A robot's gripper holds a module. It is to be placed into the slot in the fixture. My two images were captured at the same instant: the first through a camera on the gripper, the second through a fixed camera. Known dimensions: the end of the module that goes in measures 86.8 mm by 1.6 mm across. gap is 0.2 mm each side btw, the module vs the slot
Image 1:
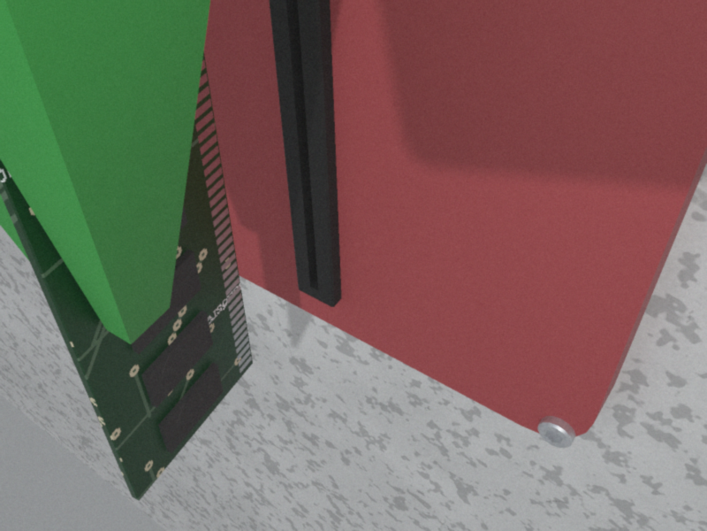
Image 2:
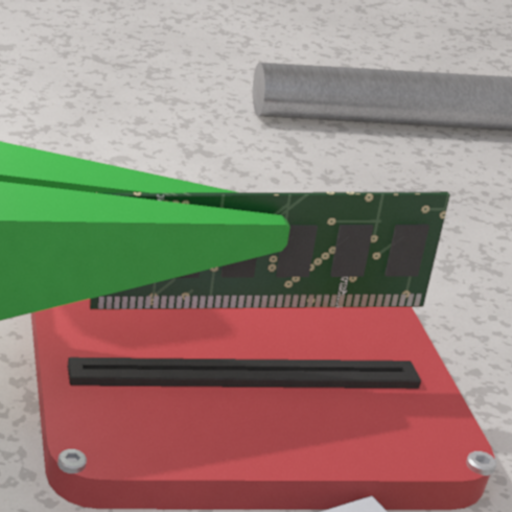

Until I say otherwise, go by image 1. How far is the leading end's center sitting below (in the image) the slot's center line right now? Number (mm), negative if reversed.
+0.1
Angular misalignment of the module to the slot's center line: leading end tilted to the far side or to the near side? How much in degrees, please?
far side, 3°
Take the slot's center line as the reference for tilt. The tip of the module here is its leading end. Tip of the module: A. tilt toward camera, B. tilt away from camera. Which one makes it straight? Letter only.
A
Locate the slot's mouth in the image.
(300, 117)
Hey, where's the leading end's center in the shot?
(222, 190)
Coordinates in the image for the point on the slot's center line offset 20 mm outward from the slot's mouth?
(222, 189)
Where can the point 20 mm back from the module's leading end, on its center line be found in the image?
(133, 276)
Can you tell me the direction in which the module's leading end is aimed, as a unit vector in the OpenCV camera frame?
[0.51, -0.64, 0.57]
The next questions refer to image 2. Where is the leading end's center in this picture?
(257, 307)
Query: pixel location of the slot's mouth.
(244, 368)
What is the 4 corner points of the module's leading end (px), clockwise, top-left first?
(97, 306), (413, 304), (415, 307), (97, 310)
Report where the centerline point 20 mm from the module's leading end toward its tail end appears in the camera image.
(267, 239)
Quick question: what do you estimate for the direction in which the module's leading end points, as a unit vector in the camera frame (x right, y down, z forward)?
[-0.02, 0.85, 0.53]
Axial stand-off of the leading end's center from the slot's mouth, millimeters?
20.0 mm
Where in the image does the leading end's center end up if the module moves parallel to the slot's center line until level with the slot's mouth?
(245, 368)
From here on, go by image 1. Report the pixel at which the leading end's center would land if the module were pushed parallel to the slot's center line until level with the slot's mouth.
(301, 118)
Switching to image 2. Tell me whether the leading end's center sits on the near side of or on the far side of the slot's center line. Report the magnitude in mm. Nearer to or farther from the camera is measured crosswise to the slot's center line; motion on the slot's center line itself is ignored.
0.0 mm
